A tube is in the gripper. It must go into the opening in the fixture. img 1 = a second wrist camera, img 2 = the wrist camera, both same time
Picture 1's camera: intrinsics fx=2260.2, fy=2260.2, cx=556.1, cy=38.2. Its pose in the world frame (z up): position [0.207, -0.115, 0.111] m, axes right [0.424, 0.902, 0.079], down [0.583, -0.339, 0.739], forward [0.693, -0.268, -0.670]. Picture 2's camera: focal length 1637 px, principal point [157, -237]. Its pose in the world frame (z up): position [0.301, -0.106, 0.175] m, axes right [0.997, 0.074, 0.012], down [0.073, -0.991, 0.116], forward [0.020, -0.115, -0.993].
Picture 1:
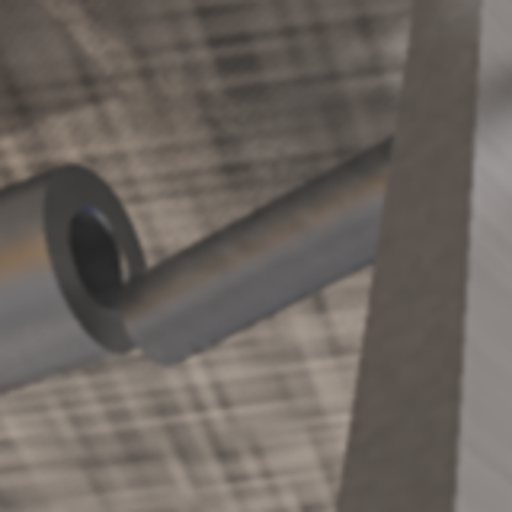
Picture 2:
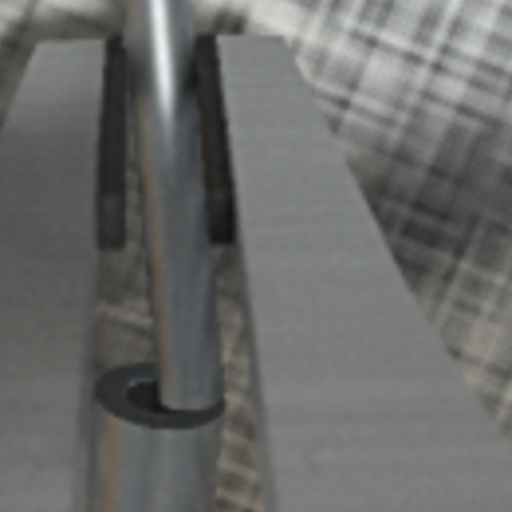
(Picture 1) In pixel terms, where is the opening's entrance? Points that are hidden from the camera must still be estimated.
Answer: [99, 257]
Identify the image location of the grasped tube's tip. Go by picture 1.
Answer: [154, 320]
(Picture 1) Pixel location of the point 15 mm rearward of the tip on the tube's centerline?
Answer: [329, 228]
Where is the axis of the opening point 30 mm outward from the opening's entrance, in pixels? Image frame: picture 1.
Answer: [500, 119]
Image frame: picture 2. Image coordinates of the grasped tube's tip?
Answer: [191, 393]
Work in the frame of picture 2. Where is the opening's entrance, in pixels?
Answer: [159, 395]
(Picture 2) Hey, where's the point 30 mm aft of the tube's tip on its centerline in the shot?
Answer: [164, 99]
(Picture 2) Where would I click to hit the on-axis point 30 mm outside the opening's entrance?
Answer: [190, 111]
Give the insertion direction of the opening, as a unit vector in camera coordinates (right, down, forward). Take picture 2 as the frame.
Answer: [-0.10, 0.99, 0.11]
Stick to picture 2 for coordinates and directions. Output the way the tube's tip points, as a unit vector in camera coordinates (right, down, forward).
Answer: [0.09, 0.99, 0.10]
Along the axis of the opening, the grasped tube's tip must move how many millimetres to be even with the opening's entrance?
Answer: 2.8 mm
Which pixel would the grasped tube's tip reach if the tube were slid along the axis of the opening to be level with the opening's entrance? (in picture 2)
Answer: [189, 420]
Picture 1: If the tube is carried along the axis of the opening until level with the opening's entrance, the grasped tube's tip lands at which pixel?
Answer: [118, 332]
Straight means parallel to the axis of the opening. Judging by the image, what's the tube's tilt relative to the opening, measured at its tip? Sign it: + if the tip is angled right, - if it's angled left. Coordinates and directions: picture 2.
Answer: 11°
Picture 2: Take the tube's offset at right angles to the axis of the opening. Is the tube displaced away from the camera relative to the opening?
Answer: No
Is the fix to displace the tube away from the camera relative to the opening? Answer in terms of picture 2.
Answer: Yes
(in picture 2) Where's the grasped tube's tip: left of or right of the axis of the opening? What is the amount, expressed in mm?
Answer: Right, 3.2 mm
